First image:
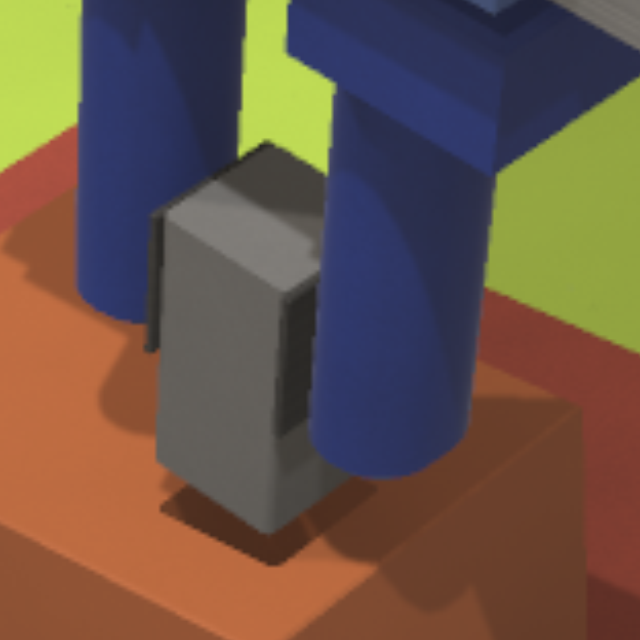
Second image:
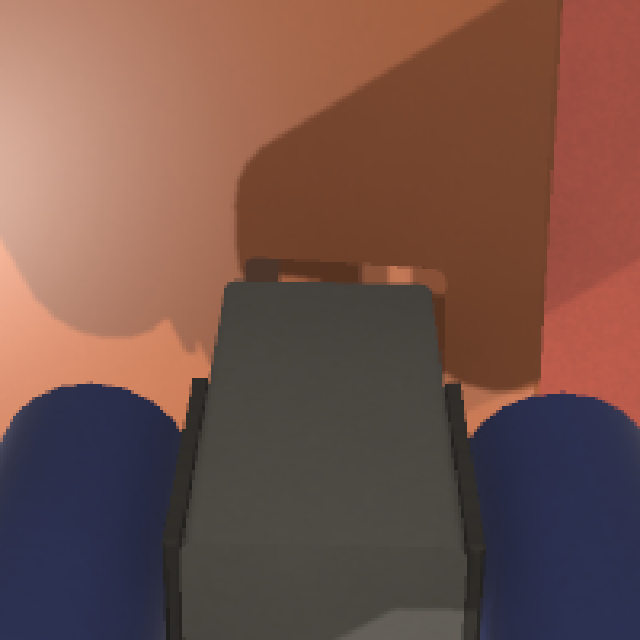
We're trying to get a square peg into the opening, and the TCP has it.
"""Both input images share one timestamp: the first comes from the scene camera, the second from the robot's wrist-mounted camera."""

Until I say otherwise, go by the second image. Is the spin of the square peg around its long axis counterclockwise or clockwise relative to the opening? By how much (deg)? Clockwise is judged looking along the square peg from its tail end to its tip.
1 degree clockwise
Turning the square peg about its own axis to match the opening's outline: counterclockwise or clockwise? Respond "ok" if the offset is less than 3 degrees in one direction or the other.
ok
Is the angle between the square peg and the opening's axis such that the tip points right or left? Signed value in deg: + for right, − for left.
-8
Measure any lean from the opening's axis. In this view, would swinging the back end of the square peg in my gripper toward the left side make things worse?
No
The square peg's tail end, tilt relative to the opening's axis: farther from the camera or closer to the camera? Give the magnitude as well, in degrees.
2 degrees closer
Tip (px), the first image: [263, 458]
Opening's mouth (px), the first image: [268, 498]
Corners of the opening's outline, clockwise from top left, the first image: [154, 508], [260, 430], [381, 488], [276, 569]
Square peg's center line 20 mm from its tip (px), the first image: [274, 303]
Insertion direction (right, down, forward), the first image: [0.03, 0.80, 0.59]
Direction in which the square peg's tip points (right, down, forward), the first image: [-0.09, 0.74, 0.66]
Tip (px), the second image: [326, 372]
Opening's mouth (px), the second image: [344, 352]
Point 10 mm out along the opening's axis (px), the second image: [324, 420]
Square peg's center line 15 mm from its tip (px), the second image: [324, 489]
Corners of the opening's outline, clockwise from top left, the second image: [243, 256], [446, 269], [441, 443], [250, 427]
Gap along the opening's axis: 4 mm
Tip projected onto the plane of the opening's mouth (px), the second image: [334, 345]
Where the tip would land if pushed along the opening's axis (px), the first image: [266, 492]
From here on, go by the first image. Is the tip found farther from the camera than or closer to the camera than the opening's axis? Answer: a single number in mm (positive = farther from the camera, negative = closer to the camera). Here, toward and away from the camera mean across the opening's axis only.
1
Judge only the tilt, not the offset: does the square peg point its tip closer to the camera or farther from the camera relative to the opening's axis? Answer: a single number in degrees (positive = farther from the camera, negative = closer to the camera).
6
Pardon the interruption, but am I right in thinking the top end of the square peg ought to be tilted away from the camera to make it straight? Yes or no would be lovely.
Yes
